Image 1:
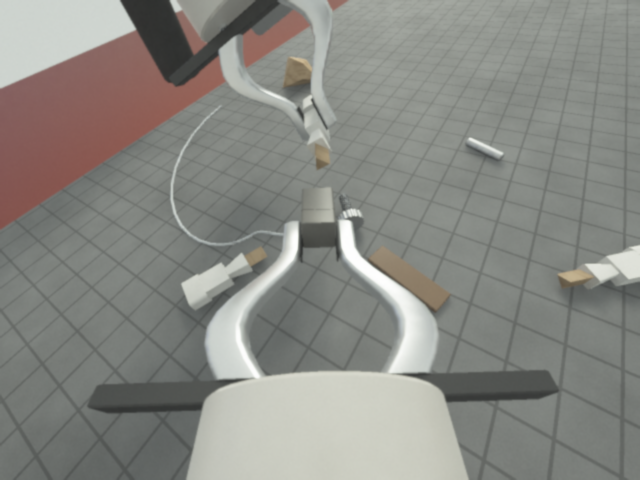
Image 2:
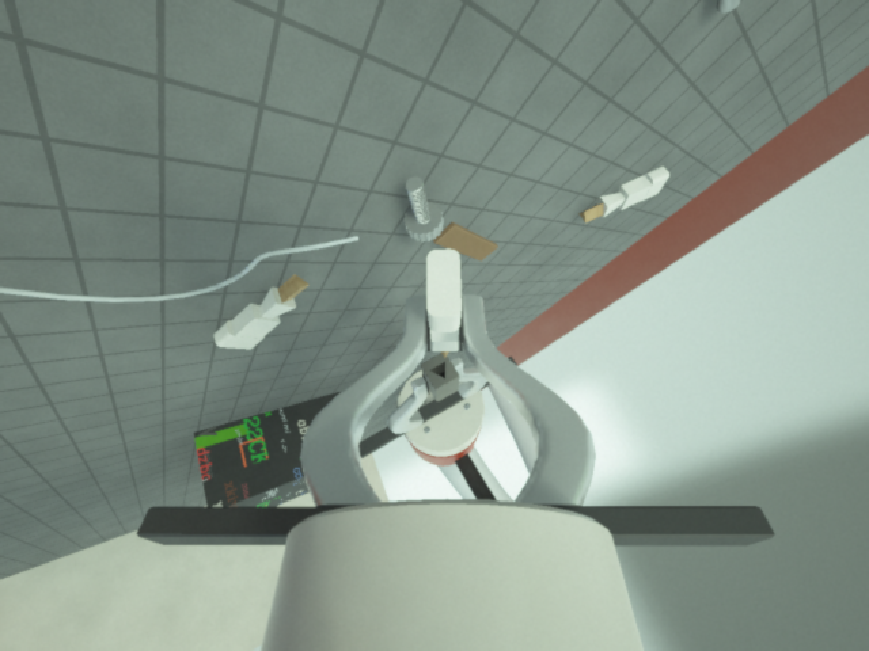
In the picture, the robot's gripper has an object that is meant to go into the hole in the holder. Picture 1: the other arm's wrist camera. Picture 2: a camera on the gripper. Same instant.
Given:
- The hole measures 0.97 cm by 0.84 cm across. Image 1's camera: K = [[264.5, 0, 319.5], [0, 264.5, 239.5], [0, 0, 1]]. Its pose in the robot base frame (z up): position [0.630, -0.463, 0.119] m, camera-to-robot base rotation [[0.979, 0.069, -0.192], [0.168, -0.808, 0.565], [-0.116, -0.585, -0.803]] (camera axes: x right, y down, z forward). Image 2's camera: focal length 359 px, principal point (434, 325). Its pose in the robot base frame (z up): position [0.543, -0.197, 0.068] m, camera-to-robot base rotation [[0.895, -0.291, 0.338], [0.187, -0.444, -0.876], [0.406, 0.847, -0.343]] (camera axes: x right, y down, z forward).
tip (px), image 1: (321, 164)
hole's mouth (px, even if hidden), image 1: (317, 200)
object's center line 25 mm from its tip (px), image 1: (318, 139)
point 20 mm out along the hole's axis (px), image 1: (317, 177)
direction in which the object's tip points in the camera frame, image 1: [0.06, 0.79, -0.60]
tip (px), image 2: (444, 347)
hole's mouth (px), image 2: (440, 370)
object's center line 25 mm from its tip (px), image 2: (444, 326)
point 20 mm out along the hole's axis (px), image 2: (438, 355)
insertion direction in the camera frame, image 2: [0.04, 0.45, 0.89]
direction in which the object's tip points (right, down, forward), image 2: [0.03, 0.37, 0.93]
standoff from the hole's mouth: 0.030 m
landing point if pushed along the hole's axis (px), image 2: (445, 370)
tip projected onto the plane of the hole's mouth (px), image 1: (322, 198)

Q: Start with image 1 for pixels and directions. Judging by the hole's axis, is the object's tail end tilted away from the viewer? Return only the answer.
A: no

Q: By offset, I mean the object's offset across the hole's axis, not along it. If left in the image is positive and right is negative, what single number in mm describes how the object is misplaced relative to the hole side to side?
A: -3 mm

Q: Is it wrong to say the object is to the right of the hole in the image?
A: No

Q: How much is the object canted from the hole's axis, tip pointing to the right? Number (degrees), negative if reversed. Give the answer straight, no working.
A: 2

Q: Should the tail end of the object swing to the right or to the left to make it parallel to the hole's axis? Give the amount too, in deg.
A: 2° right

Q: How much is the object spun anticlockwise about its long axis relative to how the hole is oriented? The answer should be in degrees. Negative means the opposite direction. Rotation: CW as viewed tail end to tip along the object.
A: -30

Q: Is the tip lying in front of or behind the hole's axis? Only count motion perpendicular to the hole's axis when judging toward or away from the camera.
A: in front

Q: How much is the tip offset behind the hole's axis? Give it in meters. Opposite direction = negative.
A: -0.002
